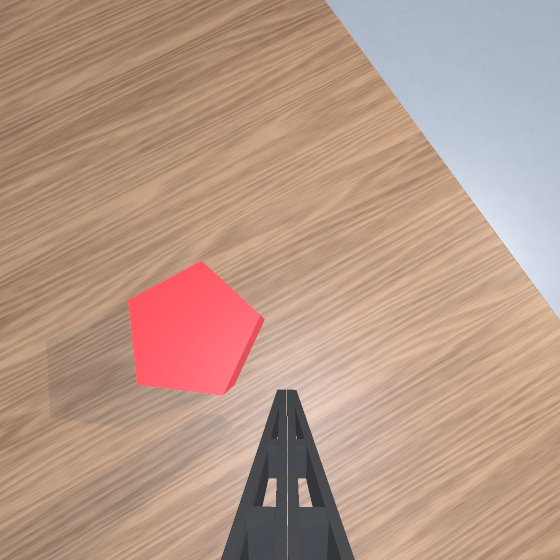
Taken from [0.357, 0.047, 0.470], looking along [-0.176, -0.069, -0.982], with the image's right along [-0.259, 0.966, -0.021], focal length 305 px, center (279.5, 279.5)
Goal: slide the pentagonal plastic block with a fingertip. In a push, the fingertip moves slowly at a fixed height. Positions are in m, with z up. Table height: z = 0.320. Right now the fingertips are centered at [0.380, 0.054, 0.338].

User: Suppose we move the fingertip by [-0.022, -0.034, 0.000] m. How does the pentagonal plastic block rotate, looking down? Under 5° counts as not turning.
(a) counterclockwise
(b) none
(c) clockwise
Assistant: a

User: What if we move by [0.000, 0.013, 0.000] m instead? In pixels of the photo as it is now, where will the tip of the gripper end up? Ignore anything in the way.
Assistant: [317, 407]

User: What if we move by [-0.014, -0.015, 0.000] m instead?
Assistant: [261, 356]
